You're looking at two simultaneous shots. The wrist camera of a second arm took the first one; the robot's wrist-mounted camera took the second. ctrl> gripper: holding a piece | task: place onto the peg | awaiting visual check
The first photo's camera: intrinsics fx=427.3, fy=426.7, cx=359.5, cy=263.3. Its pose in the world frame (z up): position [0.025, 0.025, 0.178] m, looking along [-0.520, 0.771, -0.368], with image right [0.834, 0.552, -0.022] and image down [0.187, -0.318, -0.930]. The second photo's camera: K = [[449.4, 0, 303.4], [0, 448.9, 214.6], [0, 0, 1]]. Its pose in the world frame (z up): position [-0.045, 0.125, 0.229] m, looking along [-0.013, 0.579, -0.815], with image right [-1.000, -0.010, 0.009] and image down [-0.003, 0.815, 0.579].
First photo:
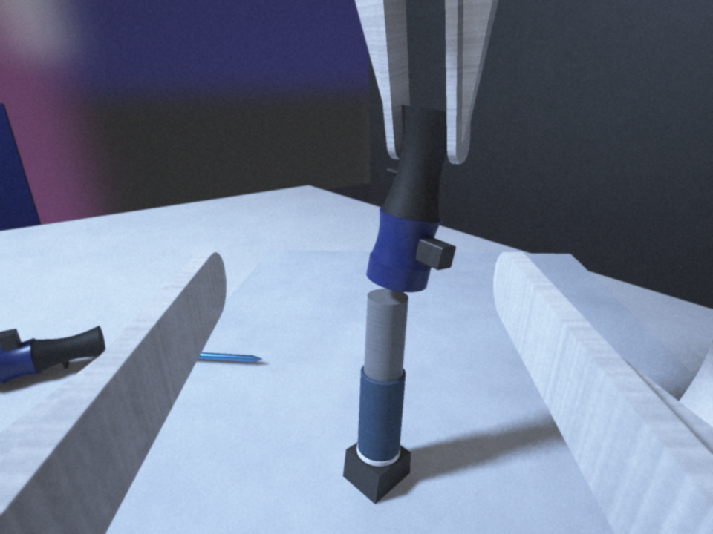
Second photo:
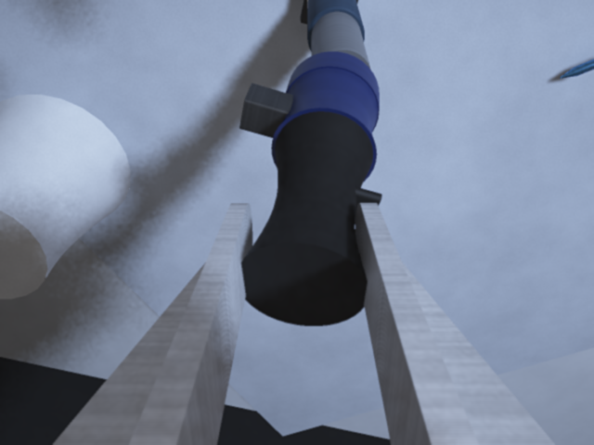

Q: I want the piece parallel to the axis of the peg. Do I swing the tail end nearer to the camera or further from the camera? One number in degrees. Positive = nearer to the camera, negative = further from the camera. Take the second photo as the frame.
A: 3

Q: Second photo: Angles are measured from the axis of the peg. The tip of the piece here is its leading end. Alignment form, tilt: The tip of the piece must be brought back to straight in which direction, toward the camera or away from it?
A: The tip must be brought back 3° away from the camera.

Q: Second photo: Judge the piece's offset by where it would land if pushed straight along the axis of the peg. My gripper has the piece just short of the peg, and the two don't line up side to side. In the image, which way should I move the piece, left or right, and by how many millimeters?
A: Right, 3.1 mm

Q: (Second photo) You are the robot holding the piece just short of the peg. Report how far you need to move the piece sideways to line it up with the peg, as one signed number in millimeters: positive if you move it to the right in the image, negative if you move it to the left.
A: +3.1 mm

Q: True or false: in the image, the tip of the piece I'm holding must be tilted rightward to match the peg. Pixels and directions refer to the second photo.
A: False
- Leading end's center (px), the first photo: [396, 279]
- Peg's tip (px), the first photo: [387, 296]
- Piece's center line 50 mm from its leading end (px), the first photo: [421, 161]
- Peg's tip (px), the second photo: [341, 79]
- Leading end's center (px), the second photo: [333, 95]
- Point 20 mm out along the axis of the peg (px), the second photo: [346, 111]
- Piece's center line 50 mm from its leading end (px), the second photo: [313, 215]
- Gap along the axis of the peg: 7.8 mm
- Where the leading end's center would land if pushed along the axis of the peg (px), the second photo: [331, 84]
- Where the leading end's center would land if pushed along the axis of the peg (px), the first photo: [395, 296]

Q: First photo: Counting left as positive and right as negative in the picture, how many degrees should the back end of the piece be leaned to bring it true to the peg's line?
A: 8°

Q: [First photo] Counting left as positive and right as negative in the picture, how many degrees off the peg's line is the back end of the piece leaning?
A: -8°
